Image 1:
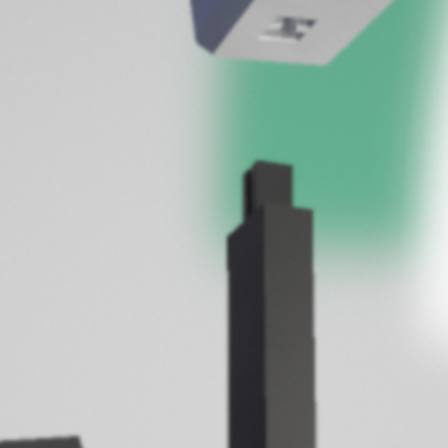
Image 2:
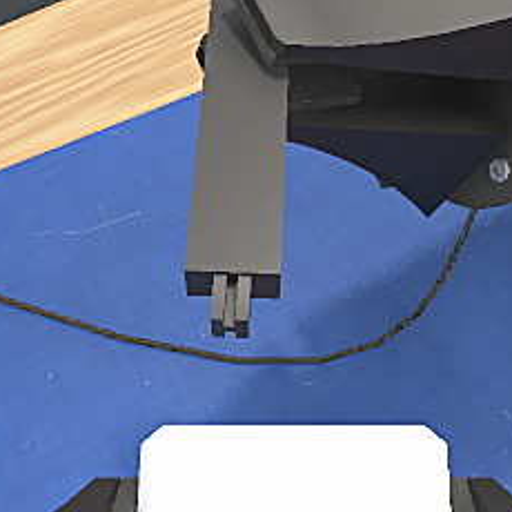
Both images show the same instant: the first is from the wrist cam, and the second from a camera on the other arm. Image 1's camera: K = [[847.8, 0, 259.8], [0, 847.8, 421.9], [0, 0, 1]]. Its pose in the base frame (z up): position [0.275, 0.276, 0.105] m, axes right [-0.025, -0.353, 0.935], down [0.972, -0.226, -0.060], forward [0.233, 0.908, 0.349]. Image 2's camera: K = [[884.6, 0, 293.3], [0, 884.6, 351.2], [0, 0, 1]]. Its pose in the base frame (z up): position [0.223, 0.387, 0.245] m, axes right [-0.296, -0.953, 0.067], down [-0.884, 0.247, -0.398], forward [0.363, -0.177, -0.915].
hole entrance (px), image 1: (287, 29)
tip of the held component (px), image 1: (267, 169)
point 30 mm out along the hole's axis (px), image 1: (321, 276)
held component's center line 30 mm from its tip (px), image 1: (269, 418)
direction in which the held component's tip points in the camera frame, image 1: [-0.01, -0.99, 0.11]
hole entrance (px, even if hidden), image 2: (241, 447)
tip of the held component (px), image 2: (229, 329)
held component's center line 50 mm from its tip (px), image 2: (249, 47)
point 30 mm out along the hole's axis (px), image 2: (245, 217)
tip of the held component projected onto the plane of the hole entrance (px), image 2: (226, 456)
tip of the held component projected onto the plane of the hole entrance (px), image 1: (249, 35)

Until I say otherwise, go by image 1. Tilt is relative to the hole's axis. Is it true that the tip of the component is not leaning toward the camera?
Yes

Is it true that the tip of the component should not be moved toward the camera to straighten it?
No

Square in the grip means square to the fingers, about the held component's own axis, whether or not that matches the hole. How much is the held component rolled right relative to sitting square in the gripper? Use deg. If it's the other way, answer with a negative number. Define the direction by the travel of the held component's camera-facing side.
23
